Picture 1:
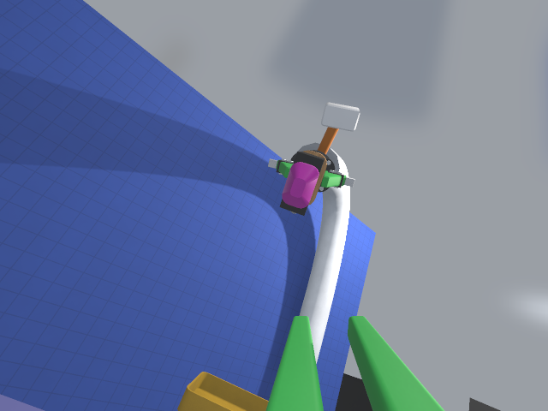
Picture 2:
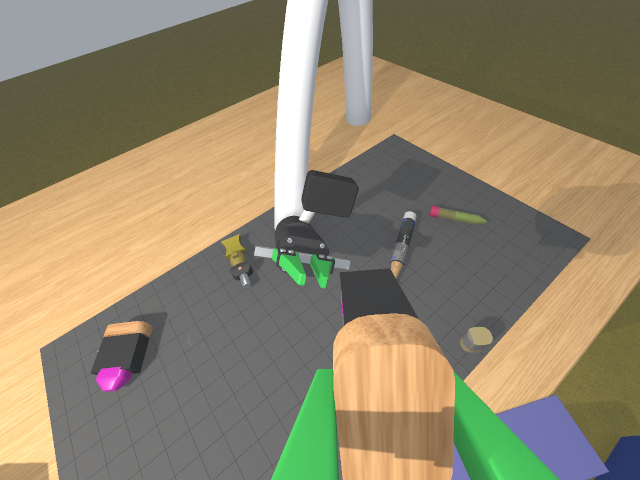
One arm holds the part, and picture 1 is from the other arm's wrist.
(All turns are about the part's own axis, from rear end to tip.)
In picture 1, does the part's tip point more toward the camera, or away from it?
Toward
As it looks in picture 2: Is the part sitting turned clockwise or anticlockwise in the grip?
Anticlockwise
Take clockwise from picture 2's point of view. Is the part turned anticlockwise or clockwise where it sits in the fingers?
Anticlockwise
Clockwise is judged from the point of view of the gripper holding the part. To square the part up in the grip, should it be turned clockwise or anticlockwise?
Clockwise
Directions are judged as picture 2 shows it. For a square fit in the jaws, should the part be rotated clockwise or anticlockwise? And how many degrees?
5° clockwise
